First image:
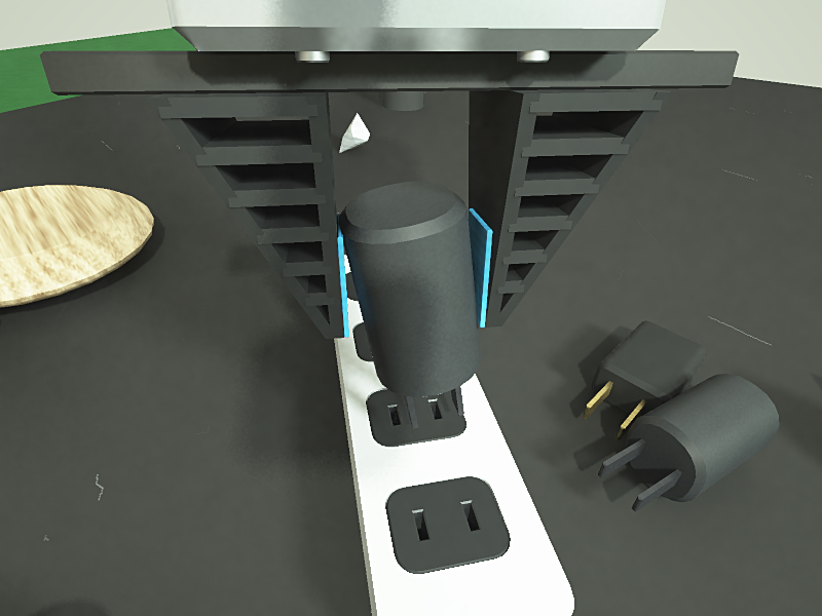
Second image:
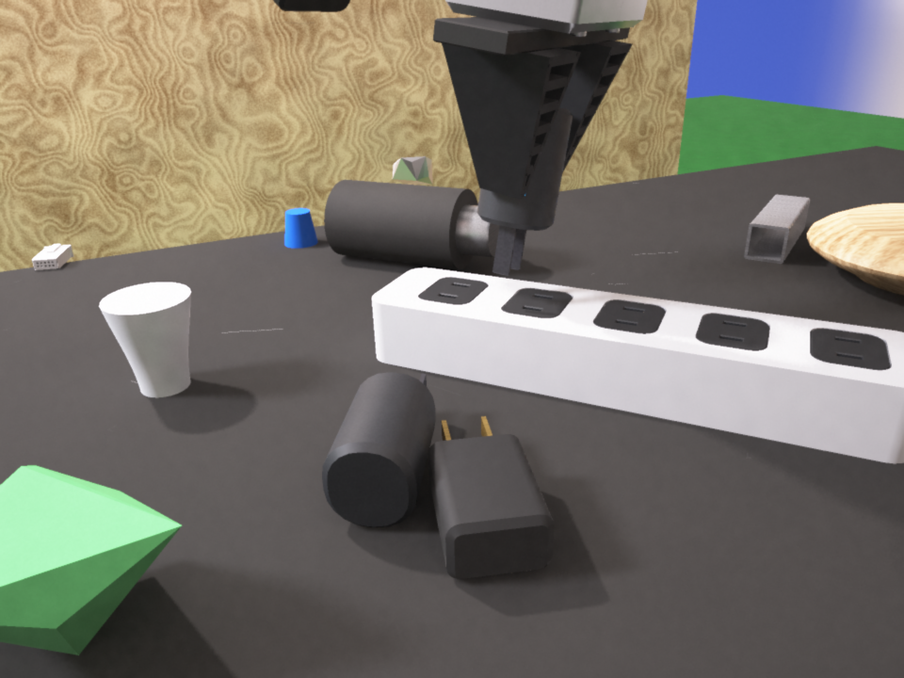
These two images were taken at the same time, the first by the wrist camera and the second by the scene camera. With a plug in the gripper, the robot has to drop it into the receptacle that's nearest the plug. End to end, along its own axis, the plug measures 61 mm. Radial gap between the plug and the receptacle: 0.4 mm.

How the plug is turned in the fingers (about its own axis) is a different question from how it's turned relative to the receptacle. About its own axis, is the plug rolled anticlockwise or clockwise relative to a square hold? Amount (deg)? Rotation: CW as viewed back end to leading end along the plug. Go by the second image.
anticlockwise, 5°
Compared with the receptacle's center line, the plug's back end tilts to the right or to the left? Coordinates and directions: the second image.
right
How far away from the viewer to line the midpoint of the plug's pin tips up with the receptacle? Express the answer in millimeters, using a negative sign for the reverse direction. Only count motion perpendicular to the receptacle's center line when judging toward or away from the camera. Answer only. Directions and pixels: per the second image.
-1
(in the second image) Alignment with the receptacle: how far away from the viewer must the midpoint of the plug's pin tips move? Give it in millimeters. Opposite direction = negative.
-1
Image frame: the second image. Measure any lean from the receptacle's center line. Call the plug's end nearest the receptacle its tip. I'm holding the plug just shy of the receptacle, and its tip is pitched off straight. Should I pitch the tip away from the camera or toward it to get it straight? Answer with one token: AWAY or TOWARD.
AWAY
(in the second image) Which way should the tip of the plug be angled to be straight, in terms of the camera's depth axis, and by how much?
Away from the camera, 7°
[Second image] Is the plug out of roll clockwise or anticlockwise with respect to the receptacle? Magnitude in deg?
anticlockwise, 1°
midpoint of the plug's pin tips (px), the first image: [436, 414]
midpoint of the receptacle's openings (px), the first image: [415, 411]
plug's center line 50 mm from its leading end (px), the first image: [407, 249]
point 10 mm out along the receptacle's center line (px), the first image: [416, 388]
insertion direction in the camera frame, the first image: [-0.03, 0.80, 0.60]
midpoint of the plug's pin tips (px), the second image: [506, 271]
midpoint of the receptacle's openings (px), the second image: [537, 302]
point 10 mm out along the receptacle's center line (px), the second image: [538, 277]
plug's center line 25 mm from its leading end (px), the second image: [517, 205]
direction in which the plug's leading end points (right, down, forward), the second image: [-0.13, 0.94, 0.33]
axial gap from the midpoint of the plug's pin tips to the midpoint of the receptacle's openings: 12 mm
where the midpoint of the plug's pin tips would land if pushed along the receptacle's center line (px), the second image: [506, 300]
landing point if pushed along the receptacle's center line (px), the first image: [433, 442]
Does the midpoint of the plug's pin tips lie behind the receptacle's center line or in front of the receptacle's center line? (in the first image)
in front
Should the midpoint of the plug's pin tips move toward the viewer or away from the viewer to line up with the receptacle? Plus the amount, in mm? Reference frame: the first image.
away, 11 mm
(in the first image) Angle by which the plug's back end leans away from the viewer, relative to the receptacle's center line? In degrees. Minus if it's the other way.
3
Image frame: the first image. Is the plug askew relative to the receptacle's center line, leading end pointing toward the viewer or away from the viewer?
toward
